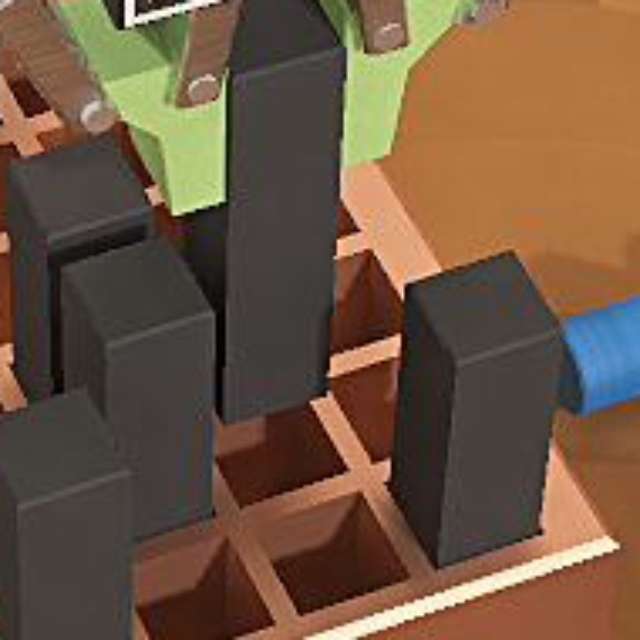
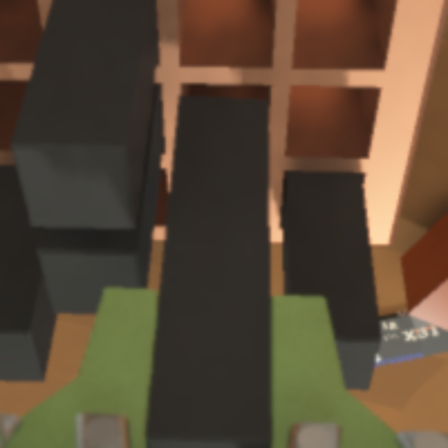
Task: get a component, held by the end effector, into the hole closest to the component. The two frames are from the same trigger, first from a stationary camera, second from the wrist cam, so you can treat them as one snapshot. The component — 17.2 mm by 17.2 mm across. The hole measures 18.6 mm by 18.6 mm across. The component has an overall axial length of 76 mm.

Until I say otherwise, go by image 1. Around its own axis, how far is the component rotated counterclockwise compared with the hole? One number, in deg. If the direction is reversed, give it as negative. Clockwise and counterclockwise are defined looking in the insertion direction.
-2
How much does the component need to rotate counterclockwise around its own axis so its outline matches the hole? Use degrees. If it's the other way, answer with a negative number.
+2
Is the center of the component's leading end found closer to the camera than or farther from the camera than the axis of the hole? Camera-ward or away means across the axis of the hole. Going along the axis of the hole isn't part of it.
Farther
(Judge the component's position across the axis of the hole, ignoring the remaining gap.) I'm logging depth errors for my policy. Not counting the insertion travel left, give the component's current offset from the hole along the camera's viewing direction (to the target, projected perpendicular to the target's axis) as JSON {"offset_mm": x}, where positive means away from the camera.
{"offset_mm": 5}
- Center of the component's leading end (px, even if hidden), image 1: (254,373)
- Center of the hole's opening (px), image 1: (271,446)
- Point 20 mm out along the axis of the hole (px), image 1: (274,363)
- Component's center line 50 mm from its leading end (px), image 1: (262,149)
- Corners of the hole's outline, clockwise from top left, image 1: (192,422), (301,386), (350,471), (240,508)
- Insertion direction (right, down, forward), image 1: [0.02, 0.62, 0.79]
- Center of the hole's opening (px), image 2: (225,121)
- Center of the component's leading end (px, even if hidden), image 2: (222,132)
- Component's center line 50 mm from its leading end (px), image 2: (213,329)
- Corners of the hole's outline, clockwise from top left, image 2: (180,82), (271,84), (267,156), (183,155)
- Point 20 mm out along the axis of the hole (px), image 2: (223,185)
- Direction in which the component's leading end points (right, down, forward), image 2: [0.03, -0.79, 0.62]
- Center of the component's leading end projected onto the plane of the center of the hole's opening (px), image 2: (223,97)
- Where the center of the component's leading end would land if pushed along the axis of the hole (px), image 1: (253,420)
